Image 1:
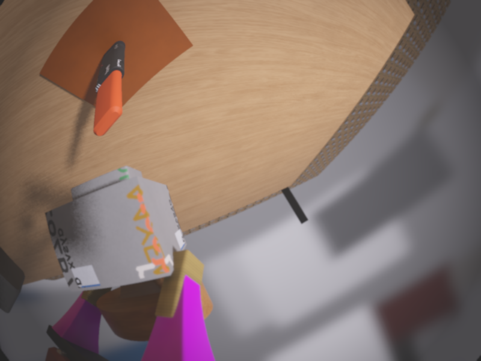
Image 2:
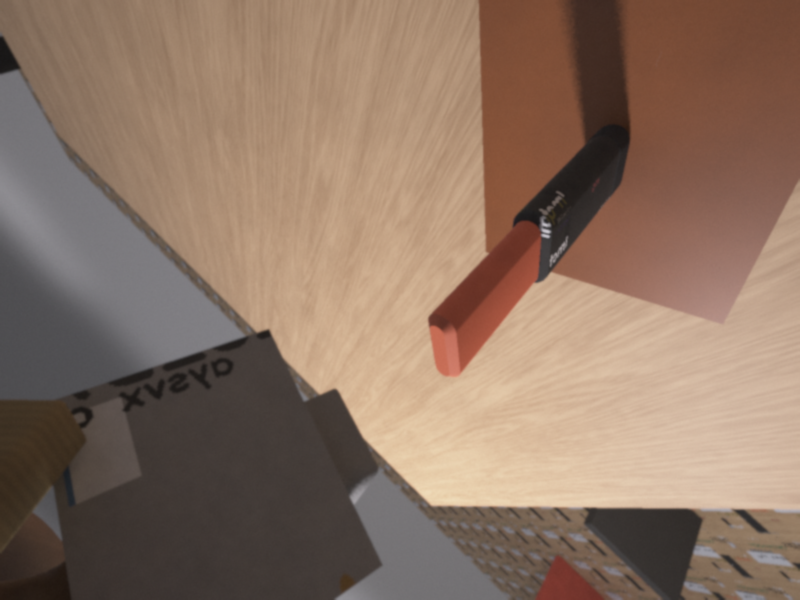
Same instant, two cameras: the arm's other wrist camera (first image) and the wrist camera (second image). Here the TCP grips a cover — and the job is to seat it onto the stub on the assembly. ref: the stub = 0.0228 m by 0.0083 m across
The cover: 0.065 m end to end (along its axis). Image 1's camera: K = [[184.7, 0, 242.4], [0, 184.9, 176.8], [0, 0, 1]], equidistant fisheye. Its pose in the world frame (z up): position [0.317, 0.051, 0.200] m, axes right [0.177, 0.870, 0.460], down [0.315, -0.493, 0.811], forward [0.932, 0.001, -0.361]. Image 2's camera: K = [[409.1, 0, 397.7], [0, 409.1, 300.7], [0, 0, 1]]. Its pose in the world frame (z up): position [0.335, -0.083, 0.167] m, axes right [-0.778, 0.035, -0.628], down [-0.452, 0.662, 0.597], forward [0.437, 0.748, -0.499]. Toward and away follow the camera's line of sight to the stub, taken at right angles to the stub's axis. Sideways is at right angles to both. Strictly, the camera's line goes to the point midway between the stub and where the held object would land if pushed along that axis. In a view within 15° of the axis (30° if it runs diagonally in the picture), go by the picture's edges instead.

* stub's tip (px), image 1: (107,124)
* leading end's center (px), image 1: (105,179)
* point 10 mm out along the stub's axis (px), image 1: (107,137)
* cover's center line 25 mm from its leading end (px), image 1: (120,236)
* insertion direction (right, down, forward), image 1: [-0.46, -0.81, 0.36]
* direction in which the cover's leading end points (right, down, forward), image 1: [-0.31, -0.95, 0.06]
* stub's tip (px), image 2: (439,352)
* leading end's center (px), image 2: (345,452)
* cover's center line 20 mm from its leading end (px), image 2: (245,505)
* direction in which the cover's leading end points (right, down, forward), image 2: [0.83, -0.29, 0.48]
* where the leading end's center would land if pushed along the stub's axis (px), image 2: (440,344)
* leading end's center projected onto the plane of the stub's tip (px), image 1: (102,127)

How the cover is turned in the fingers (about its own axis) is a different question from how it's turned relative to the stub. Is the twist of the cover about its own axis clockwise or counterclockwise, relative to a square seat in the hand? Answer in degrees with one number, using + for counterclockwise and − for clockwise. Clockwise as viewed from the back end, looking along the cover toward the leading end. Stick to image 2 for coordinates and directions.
-23.3

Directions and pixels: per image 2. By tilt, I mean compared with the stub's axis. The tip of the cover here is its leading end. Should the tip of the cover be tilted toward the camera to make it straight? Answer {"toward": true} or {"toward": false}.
{"toward": true}

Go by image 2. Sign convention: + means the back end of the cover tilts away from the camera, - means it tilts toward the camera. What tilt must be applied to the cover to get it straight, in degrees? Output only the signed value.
+4.7

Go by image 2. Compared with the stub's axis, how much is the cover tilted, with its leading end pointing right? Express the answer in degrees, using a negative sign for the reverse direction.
20.5

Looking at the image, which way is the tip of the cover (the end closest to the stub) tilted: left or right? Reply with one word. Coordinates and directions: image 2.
right

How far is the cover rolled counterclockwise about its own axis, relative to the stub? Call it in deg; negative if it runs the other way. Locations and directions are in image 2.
-23.3

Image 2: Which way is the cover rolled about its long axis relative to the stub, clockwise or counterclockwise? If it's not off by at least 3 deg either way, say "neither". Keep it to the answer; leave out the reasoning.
clockwise

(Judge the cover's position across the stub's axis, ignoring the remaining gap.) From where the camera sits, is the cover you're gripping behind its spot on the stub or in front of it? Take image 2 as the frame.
In front

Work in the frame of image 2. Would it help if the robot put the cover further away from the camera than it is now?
Yes

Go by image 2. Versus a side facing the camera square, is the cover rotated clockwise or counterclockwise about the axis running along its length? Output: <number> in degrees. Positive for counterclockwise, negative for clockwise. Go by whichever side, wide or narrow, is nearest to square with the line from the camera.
11.5

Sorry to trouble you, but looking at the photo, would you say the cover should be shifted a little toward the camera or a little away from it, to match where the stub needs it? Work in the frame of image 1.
toward

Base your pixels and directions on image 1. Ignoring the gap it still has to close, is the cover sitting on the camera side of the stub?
No
